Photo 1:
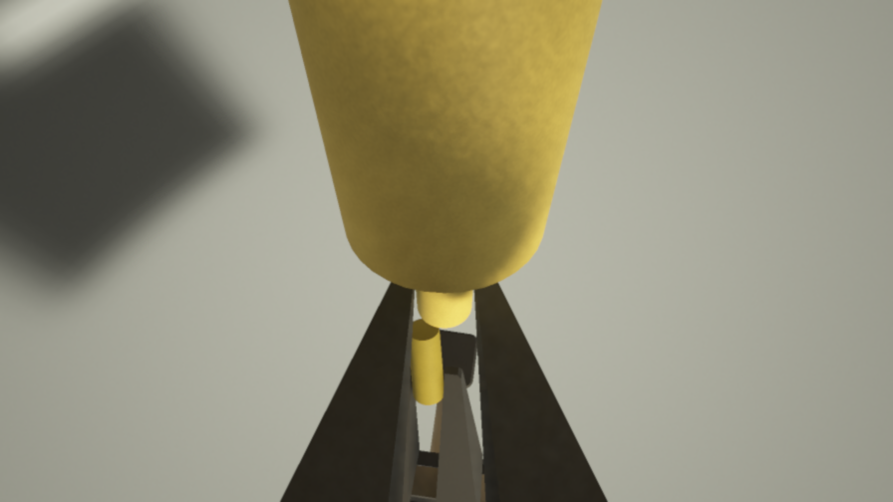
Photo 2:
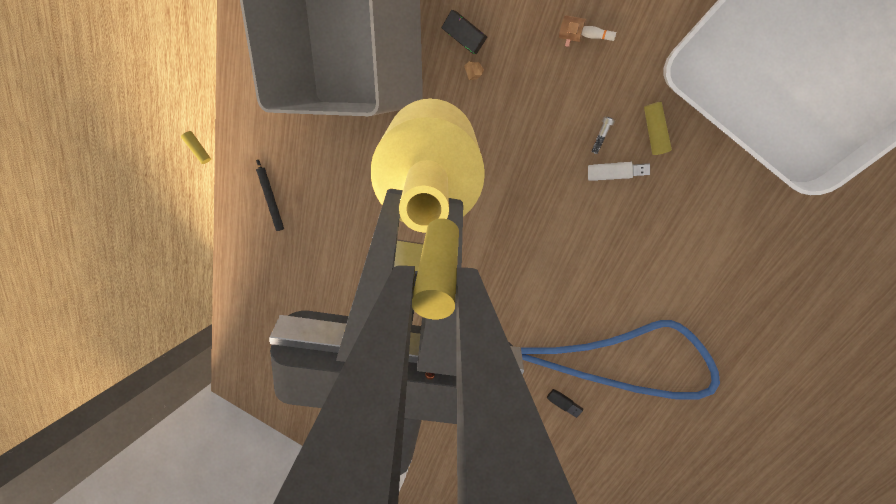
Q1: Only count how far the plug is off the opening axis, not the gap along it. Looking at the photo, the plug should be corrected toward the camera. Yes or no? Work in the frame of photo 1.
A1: No

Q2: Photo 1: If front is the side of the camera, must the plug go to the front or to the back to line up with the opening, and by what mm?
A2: To the back, 2 mm.

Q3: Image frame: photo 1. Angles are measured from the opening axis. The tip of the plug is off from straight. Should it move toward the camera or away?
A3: toward

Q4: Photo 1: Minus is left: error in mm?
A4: -8 mm
